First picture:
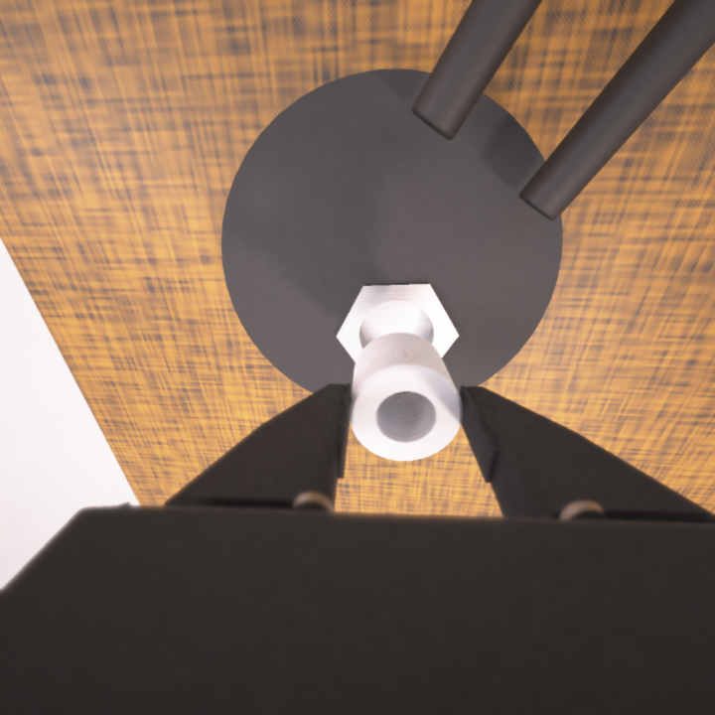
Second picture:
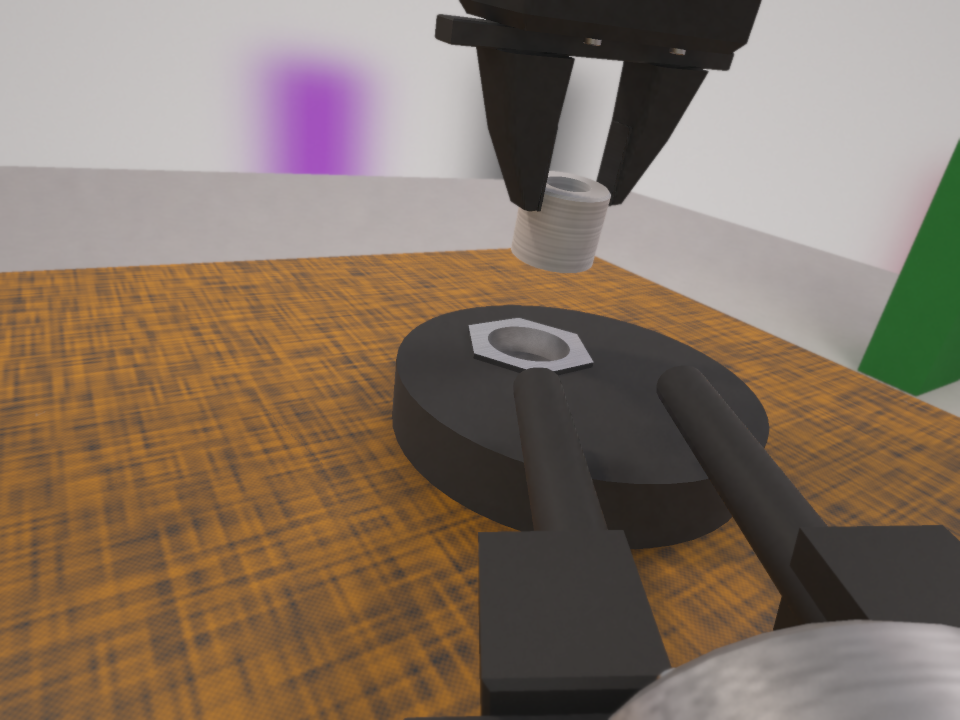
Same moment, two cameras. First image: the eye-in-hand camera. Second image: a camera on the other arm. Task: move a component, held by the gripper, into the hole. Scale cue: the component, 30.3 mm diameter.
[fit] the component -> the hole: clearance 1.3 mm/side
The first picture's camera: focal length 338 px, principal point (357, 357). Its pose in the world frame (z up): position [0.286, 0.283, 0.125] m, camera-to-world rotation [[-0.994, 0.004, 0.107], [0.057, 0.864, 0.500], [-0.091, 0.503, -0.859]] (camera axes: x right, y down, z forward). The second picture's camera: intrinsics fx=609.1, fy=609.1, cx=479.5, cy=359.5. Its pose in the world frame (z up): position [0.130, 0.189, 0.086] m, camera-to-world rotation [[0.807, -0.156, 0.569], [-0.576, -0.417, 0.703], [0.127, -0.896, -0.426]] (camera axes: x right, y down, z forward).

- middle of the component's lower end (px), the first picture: (398, 374)
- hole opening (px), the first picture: (396, 336)
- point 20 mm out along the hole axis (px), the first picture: (396, 359)
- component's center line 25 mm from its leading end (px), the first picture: (405, 415)
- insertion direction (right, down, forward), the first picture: [0.09, -0.50, 0.86]
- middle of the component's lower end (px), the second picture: (551, 254)
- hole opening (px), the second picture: (528, 343)
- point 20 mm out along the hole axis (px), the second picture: (537, 295)
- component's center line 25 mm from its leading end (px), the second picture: (567, 187)
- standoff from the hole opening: 37.6 mm
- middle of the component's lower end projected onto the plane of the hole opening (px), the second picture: (534, 347)
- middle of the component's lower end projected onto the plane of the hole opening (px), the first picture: (397, 327)
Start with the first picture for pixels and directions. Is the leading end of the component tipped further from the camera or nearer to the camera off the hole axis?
further
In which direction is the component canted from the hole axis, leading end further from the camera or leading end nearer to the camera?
further
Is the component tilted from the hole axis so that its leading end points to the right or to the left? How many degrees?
left, 3.5°
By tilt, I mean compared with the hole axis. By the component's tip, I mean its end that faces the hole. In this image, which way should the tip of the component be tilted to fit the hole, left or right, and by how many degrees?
Right, 3.5 degrees
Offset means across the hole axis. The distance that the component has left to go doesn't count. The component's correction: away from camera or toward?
Away from the camera.
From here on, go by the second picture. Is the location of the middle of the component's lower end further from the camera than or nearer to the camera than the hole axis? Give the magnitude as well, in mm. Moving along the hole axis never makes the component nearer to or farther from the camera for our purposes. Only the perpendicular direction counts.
nearer, 3.5 mm
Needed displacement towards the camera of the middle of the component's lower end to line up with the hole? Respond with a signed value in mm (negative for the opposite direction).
-3.5
